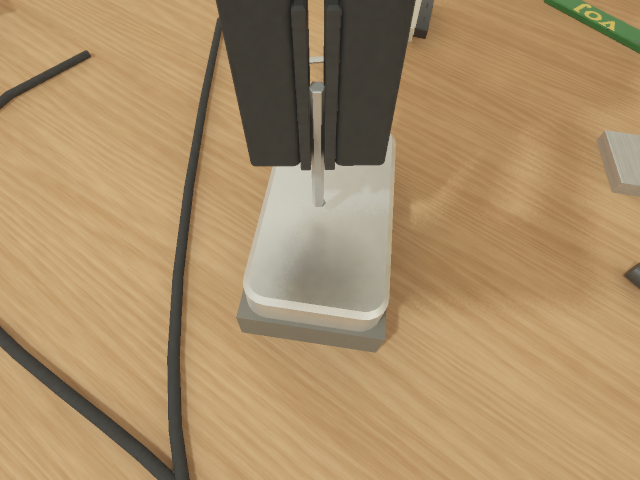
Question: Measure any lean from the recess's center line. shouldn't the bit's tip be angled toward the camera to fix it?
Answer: yes
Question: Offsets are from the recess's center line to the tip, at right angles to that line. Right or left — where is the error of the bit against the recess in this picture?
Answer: Left
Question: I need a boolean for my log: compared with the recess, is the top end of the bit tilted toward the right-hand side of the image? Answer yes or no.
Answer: no
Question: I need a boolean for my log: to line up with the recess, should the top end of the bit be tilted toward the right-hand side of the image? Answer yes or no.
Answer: yes
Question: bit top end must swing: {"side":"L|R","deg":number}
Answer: {"side":"R","deg":3}
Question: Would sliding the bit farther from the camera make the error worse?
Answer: No
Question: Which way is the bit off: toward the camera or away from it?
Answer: Toward the camera, 5 mm.
